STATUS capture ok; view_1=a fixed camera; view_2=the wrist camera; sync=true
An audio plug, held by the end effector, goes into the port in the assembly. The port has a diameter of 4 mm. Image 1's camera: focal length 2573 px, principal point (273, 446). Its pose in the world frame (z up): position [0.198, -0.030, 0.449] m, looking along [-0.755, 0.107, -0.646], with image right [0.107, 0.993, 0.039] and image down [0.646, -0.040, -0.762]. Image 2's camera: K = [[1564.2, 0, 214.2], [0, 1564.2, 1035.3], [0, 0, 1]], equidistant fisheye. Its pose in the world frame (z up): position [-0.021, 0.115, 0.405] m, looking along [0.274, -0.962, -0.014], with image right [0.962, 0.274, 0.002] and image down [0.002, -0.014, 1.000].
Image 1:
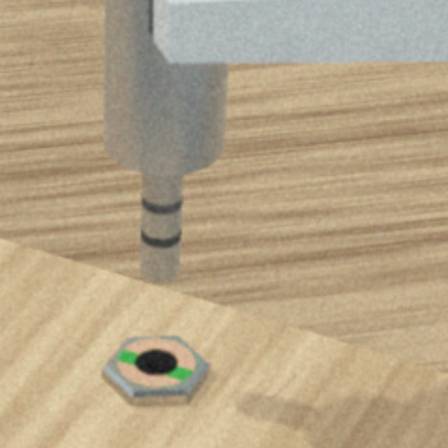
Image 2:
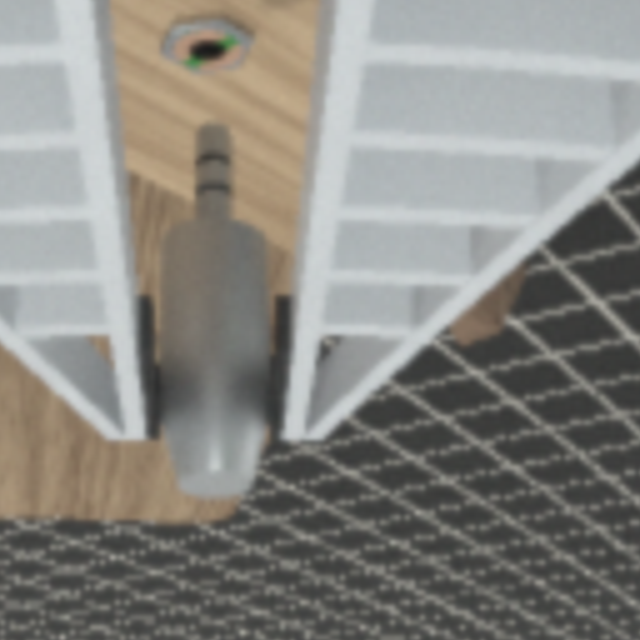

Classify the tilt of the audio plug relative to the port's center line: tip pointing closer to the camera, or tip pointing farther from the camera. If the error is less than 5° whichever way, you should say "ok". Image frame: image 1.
ok

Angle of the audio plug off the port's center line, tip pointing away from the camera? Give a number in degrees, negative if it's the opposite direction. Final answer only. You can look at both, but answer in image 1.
-0.2

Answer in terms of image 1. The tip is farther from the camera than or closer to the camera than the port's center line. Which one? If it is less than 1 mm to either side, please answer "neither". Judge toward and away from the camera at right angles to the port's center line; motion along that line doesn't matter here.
neither
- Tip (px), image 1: (159, 275)
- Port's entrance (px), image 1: (156, 362)
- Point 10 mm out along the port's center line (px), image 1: (157, 273)
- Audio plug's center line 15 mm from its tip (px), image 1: (164, 131)
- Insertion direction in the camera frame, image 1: [-0.04, 0.76, 0.65]
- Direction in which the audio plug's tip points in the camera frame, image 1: [-0.05, 0.76, 0.64]
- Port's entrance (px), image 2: (207, 50)
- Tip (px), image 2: (213, 128)
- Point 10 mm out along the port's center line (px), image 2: (207, 126)
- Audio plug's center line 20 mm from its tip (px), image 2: (214, 296)
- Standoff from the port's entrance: 10 mm
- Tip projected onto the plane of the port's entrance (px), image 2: (213, 50)
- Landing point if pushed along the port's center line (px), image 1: (158, 366)

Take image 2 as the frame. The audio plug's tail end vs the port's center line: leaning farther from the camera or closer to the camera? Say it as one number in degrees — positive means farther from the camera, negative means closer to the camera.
-0.9

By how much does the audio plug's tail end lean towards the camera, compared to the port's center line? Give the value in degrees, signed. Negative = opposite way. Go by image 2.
0.9
